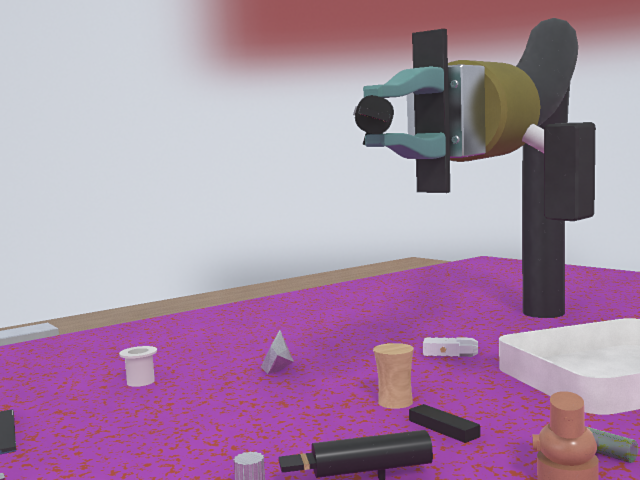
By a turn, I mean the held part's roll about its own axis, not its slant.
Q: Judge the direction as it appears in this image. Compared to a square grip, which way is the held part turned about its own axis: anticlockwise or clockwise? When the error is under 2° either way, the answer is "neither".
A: Clockwise

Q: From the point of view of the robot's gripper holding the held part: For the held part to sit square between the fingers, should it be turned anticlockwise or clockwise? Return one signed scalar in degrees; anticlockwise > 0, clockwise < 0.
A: -19.0

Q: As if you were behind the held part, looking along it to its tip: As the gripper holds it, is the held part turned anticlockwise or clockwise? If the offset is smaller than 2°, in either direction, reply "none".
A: Anticlockwise

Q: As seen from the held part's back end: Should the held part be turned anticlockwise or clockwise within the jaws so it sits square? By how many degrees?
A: 19.0° clockwise
